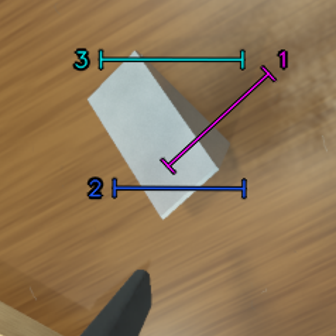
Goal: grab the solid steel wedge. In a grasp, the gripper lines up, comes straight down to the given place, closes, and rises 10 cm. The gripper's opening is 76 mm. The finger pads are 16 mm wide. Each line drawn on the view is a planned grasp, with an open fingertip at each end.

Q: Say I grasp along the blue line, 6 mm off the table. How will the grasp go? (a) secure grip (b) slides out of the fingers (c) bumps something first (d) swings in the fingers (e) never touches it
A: b
